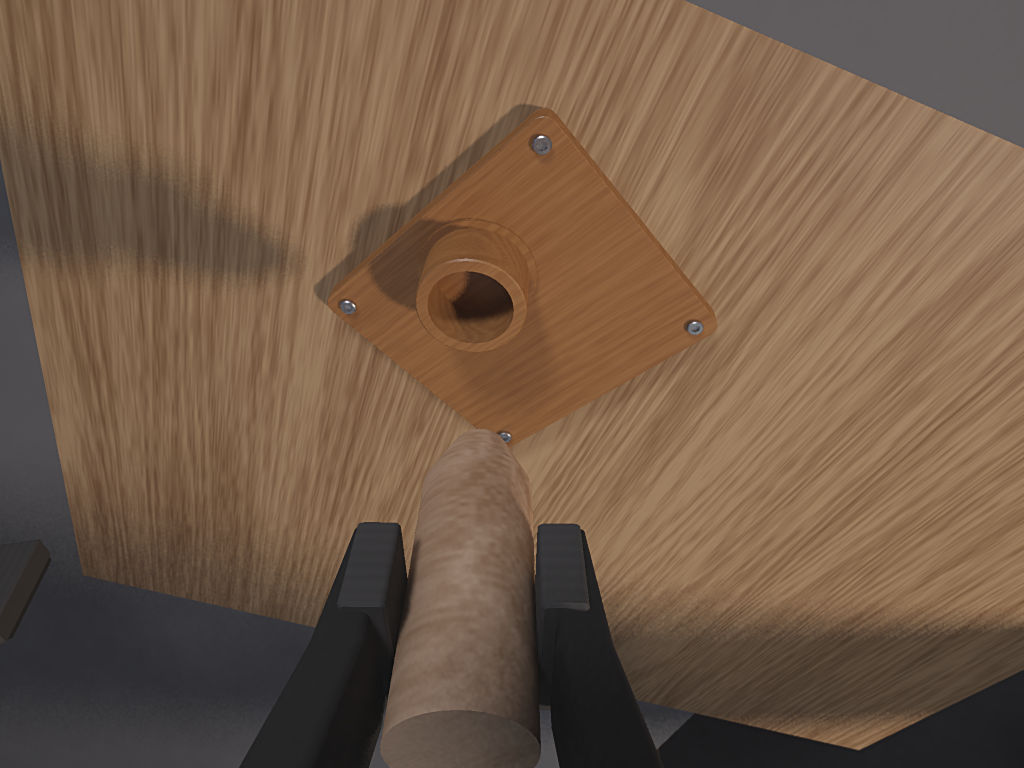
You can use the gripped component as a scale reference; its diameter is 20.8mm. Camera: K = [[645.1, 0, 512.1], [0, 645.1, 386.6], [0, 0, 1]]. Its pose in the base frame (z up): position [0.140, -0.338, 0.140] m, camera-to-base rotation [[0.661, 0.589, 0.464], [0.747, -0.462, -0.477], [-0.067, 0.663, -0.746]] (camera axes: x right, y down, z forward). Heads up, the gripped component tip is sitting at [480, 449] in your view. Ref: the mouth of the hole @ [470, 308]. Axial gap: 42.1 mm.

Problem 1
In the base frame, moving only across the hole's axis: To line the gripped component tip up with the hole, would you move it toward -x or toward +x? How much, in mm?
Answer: -x, 8.6 mm

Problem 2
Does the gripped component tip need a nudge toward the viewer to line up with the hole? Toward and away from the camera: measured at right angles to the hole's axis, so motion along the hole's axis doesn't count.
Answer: yes

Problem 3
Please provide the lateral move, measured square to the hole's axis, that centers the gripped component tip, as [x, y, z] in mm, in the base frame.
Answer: [-8.6, -1.2, 0.0]

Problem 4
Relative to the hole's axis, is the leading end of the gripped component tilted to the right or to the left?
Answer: left

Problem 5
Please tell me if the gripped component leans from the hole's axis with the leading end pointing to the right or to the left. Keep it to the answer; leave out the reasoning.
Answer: left

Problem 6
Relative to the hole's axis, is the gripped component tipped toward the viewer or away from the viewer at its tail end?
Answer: toward

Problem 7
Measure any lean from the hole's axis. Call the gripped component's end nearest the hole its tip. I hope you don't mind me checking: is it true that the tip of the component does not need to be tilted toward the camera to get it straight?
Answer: No

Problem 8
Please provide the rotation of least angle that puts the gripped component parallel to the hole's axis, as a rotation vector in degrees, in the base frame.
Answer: [7, 3, 0]

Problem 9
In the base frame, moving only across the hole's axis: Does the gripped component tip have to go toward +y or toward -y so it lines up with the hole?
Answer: -y
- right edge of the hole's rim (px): [513, 316]
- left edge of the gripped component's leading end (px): [454, 445]
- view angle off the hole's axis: 35 degrees
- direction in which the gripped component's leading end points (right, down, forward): [0.00, -0.57, 0.82]
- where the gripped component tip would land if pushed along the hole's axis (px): [497, 328]
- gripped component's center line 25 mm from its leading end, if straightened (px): [465, 552]
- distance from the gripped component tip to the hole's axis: 8.7 mm
